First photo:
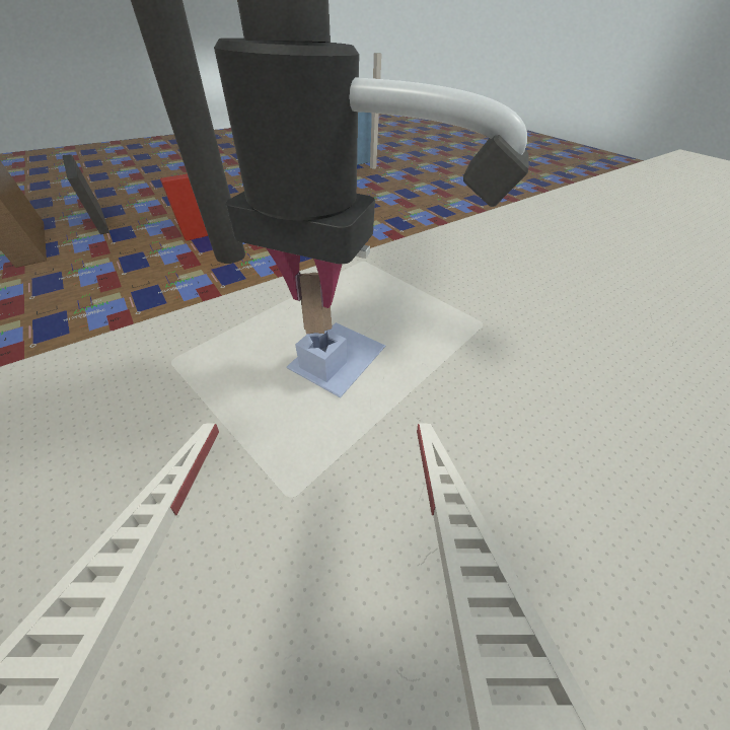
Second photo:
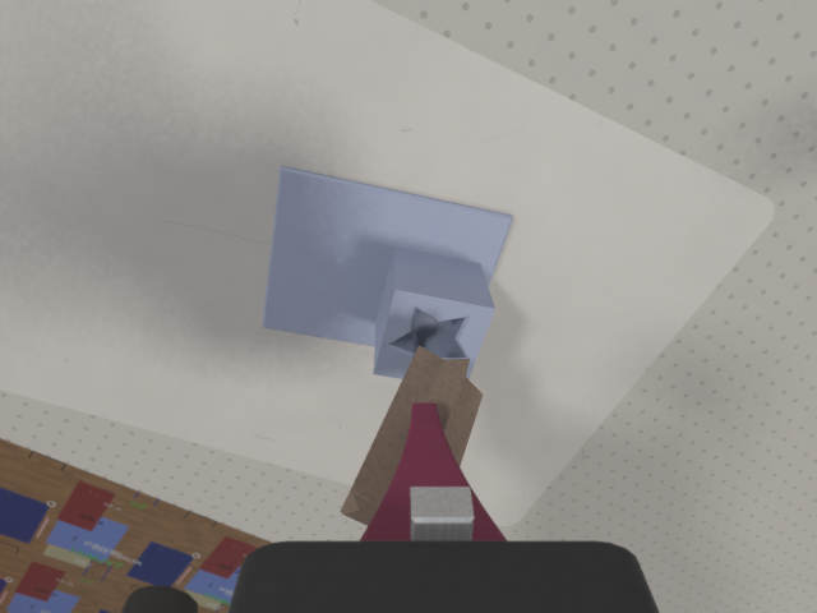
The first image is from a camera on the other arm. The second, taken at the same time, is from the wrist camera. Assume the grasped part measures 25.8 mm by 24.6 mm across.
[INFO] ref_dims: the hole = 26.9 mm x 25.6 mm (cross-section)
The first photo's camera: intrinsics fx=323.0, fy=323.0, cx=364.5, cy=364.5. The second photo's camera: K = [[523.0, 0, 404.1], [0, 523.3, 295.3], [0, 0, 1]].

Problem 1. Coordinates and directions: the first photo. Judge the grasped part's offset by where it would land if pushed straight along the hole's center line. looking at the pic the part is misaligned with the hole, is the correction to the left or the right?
to the right
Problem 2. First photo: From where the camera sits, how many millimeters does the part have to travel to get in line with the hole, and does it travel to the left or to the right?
2 mm, to the right
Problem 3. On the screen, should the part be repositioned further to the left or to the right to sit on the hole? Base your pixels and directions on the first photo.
It should be repositioned further to the right.
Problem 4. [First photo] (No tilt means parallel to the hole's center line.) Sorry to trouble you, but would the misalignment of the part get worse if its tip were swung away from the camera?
No
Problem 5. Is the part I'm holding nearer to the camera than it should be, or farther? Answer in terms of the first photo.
It's nearer than it should be.
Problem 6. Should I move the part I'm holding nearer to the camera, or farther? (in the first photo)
I should move it farther.
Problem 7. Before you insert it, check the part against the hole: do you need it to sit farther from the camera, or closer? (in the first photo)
Farther
